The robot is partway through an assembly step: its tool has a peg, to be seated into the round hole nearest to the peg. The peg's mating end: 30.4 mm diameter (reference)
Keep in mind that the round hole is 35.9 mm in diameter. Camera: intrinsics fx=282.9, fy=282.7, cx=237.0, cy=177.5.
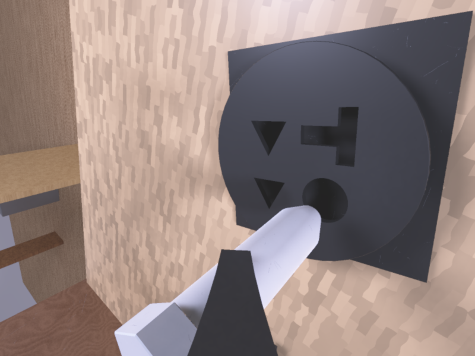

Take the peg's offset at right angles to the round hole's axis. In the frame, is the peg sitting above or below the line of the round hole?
Below
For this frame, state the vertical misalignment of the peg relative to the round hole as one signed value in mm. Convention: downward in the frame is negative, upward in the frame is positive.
-2 mm
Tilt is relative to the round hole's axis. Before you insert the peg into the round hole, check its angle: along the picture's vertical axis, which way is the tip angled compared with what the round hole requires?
Up
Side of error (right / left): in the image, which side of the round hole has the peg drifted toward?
Right
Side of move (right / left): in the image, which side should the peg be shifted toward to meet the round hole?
Left
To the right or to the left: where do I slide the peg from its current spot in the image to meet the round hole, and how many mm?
To the left, 1 mm
